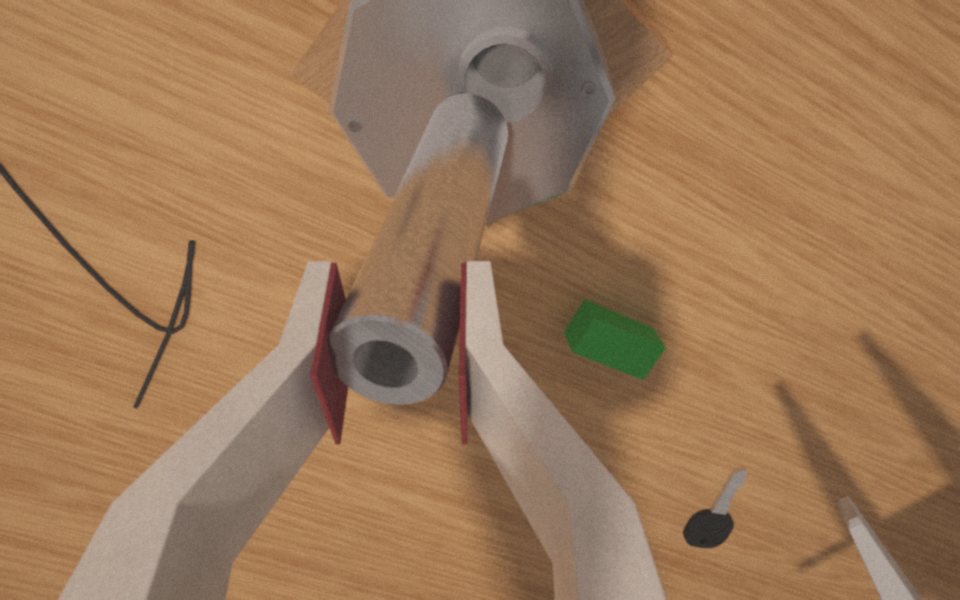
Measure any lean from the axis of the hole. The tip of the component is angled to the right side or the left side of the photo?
It is angled to the right side.

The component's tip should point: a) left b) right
a

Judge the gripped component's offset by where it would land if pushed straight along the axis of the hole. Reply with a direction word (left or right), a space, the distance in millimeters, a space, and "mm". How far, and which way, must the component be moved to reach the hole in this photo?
right 8 mm

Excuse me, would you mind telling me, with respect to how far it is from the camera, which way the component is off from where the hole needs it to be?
Too far from the camera

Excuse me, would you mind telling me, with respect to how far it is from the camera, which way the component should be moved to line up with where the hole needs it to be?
Nearer the camera
